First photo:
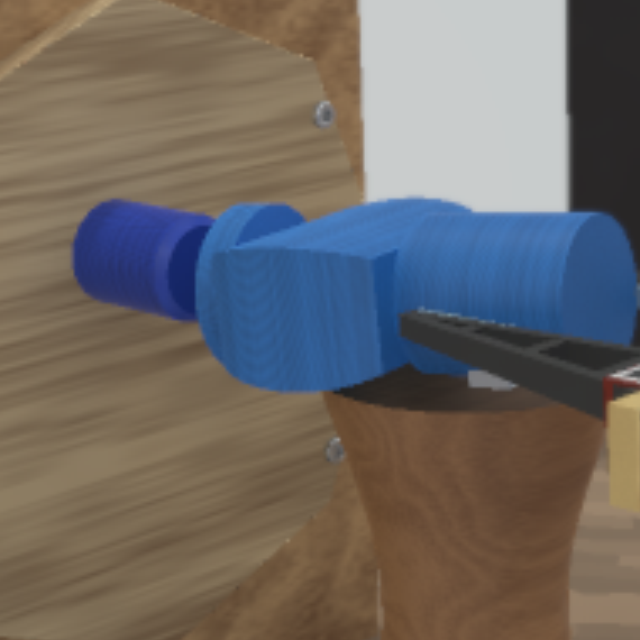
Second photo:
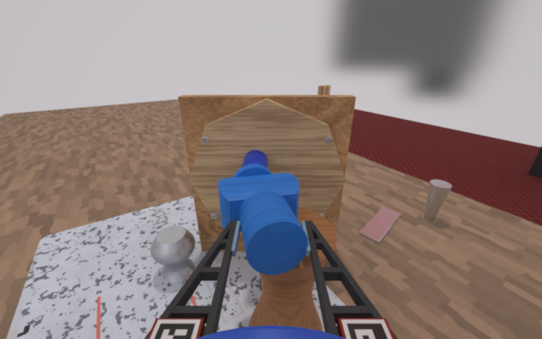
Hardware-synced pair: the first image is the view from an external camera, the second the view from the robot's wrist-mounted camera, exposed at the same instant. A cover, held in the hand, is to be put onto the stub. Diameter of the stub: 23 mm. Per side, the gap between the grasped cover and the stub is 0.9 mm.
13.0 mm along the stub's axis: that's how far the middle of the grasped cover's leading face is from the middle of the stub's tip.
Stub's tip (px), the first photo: (201, 269)
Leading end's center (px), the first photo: (244, 287)
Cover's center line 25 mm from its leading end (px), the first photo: (346, 290)
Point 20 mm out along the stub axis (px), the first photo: (266, 283)
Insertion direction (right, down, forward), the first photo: [-0.66, -0.12, 0.74]
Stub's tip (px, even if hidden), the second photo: (253, 175)
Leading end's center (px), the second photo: (253, 184)
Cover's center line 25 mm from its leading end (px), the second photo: (258, 198)
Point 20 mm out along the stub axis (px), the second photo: (252, 186)
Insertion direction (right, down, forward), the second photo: [0.00, -0.42, 0.91]
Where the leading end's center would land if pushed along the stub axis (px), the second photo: (254, 177)
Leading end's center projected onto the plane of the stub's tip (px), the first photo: (202, 278)

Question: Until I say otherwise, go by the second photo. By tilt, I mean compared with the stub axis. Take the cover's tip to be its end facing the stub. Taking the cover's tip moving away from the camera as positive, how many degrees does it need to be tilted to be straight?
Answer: -6.6°

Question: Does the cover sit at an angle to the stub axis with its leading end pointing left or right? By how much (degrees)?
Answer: 11.8° left

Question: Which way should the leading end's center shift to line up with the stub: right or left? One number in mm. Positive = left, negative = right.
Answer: 0.4
